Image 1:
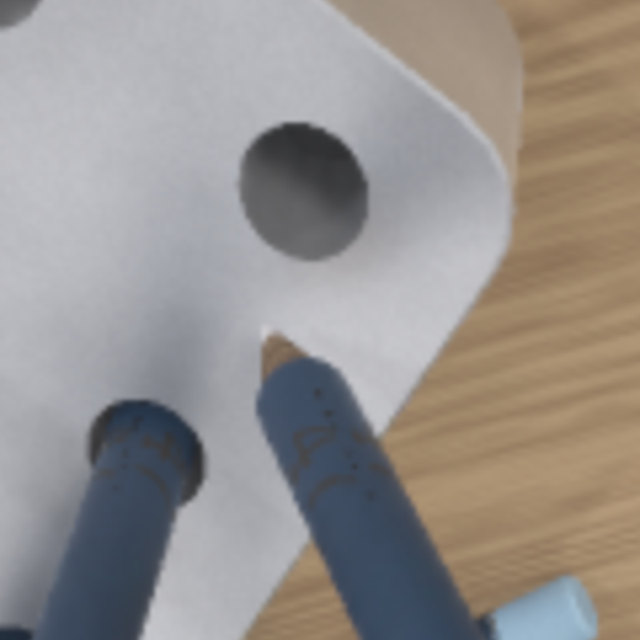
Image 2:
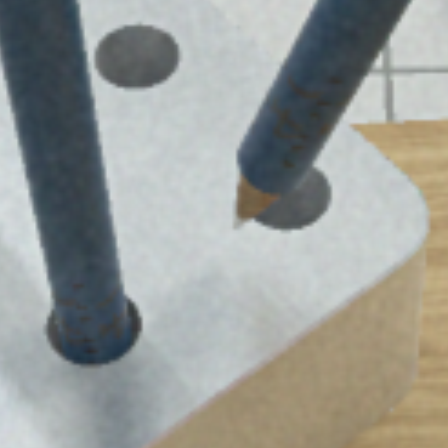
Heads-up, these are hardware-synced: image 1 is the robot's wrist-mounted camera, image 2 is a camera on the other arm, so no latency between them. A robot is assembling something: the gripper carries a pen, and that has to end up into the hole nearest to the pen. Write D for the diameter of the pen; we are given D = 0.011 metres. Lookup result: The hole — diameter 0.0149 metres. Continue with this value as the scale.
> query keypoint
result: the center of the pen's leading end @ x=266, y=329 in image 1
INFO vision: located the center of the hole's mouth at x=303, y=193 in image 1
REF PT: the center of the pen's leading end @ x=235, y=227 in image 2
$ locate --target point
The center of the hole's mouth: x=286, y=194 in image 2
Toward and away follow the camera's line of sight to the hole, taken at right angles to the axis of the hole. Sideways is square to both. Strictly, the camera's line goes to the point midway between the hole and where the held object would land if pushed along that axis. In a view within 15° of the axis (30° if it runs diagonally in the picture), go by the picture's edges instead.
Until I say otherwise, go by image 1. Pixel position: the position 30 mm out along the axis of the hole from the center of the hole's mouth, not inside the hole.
x=274, y=306

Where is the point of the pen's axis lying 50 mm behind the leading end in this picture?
x=375, y=546

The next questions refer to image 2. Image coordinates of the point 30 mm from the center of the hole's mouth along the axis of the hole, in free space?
x=283, y=72

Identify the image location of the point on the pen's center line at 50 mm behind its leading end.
x=337, y=46

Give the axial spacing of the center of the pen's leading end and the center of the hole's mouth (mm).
6.2 mm

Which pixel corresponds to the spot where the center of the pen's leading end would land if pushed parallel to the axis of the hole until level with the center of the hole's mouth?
x=237, y=250

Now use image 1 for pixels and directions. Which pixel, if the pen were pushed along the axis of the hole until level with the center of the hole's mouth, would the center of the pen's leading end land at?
x=272, y=306

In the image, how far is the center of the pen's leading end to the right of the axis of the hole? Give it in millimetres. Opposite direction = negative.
-0.2

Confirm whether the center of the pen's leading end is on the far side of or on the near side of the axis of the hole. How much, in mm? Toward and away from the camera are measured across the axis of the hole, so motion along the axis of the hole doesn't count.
Far side, 13.8 mm

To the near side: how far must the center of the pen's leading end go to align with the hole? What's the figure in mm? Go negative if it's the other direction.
13.8
